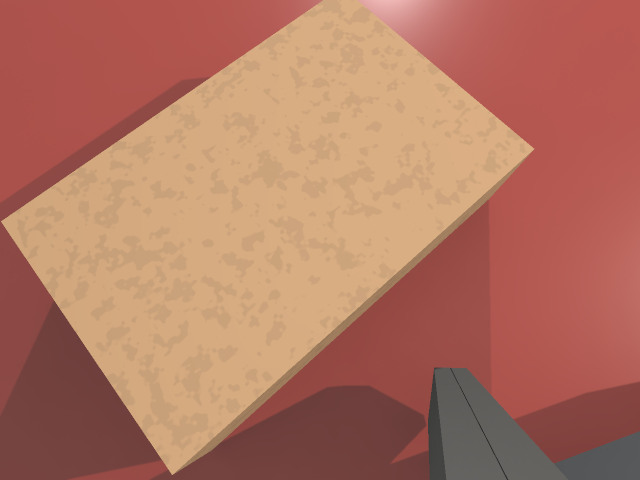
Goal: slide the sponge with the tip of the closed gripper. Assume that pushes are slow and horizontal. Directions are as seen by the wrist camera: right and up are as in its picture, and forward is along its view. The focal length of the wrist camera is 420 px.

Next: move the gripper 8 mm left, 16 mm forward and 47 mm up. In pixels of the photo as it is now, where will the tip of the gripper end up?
(399, 195)

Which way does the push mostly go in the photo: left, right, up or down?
up

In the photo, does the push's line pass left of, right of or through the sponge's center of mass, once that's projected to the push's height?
Right of it

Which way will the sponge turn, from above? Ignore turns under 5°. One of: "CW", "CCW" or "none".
CCW

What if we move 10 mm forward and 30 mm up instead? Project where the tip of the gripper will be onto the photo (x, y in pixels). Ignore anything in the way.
(431, 260)

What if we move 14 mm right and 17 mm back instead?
(546, 421)

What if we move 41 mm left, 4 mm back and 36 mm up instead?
(266, 232)

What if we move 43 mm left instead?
(260, 390)
